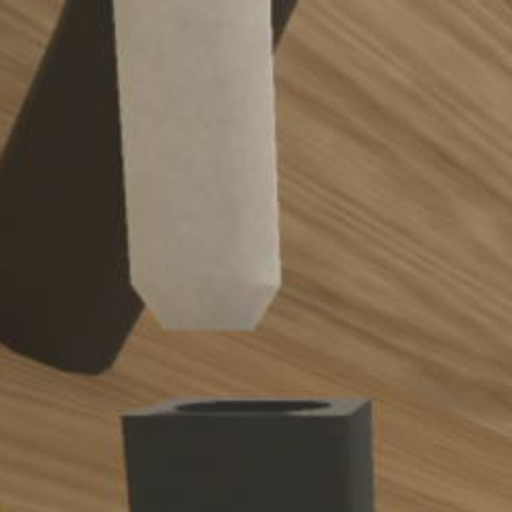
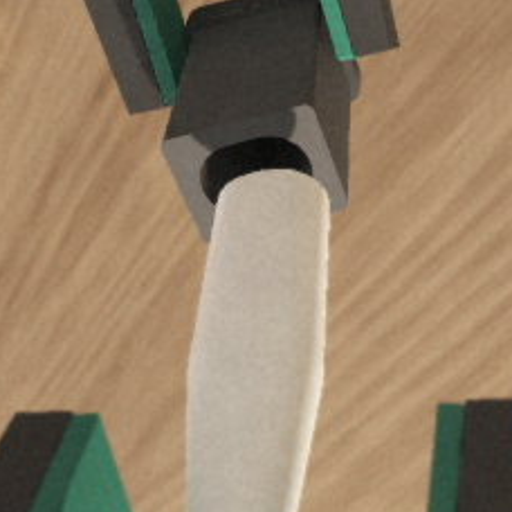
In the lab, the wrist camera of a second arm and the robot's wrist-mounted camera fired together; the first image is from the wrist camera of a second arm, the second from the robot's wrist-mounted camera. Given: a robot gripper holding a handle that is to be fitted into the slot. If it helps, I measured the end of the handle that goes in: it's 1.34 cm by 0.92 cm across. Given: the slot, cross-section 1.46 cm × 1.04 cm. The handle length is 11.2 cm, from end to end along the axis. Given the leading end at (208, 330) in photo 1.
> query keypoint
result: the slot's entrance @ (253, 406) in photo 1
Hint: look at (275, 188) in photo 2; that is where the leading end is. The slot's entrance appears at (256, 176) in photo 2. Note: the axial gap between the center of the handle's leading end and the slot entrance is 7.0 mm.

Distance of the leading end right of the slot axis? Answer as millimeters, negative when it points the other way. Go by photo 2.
2.5

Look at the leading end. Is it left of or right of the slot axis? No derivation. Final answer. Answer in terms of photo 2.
Right

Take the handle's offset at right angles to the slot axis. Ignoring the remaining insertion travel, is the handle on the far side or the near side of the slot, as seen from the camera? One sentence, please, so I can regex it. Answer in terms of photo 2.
It is on the near side.

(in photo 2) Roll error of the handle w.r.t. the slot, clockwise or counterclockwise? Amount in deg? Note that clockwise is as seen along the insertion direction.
Clockwise, 9.9°

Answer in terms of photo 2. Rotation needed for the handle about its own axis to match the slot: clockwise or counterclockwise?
Counterclockwise

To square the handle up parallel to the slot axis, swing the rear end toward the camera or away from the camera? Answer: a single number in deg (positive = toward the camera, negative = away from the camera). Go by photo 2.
2.2

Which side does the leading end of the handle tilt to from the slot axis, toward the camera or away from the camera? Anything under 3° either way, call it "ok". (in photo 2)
ok

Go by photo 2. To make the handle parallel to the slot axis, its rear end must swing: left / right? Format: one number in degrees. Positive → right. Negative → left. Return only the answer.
-0.5

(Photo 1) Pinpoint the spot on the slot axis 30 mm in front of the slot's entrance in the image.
(233, 61)

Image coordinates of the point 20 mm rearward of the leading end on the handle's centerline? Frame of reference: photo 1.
(197, 96)

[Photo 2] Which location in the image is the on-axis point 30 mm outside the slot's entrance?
(236, 308)

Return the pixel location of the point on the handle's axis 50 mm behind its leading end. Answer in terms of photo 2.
(245, 474)

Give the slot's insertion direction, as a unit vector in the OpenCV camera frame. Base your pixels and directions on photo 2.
[-0.13, -0.56, 0.82]

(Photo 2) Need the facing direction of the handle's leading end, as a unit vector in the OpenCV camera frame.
[-0.13, -0.59, 0.79]

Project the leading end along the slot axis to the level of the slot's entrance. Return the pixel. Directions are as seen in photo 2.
(279, 162)

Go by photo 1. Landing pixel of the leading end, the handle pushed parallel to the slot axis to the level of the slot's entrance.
(213, 407)

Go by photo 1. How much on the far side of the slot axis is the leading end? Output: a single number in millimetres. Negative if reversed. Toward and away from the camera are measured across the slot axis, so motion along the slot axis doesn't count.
-0.3
